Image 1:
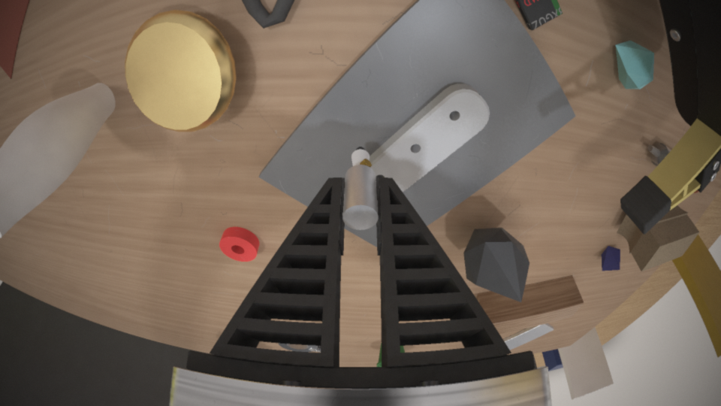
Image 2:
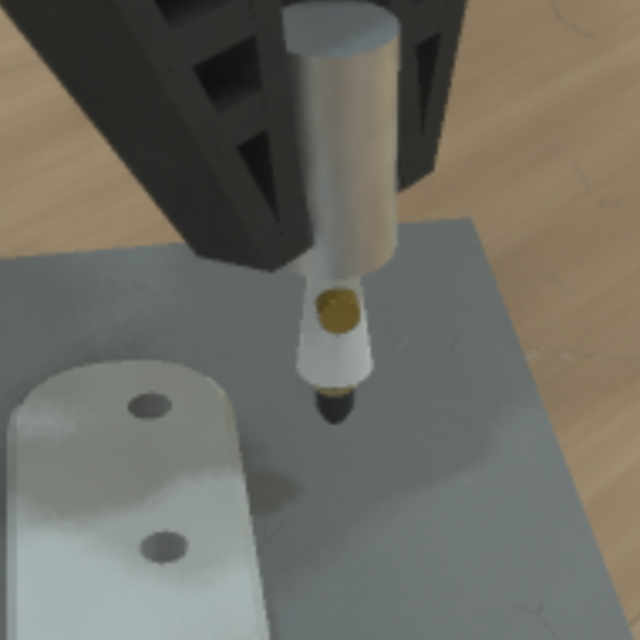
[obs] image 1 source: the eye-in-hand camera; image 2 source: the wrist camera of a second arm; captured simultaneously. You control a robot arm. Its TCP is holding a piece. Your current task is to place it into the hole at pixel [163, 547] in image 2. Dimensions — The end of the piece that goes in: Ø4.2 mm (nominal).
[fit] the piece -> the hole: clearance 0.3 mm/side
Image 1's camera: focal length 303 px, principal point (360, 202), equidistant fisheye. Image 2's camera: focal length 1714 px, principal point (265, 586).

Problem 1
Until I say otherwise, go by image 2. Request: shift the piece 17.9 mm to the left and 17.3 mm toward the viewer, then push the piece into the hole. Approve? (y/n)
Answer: Yes. It's already straight, so go ahead.
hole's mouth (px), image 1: (415, 148)
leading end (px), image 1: (360, 148)
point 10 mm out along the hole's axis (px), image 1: (419, 161)
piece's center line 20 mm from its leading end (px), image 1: (360, 176)
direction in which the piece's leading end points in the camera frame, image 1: [0.00, -0.68, 0.73]
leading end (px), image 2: (334, 417)
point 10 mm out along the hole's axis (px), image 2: (156, 466)
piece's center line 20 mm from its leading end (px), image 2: (333, 250)
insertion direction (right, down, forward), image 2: [0.03, 0.74, 0.68]
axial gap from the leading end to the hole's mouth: 1.7 mm
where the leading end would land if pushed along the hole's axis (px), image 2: (335, 430)
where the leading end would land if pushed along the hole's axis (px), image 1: (360, 146)
